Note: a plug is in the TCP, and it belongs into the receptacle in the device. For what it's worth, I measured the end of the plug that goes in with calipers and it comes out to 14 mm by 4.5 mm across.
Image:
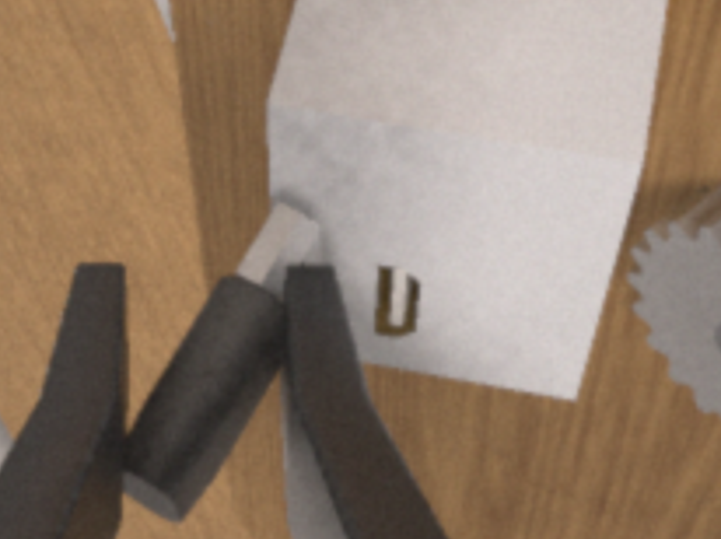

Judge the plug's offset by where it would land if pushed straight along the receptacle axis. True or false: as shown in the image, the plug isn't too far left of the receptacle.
False

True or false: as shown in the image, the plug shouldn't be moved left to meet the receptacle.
True

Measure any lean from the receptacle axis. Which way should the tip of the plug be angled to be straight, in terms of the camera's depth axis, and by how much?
Away from the camera, 13°

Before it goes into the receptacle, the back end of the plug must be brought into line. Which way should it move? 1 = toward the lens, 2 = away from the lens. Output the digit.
1

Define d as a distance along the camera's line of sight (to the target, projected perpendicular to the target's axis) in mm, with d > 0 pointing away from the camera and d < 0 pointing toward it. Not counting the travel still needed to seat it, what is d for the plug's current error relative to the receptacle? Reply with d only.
-13.7

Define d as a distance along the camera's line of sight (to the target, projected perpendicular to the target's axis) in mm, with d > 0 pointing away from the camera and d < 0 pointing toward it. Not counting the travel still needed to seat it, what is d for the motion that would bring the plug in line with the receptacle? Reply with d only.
13.7

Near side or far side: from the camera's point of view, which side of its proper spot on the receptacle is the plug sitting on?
Near side

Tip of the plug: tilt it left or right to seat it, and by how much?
Left by 16°
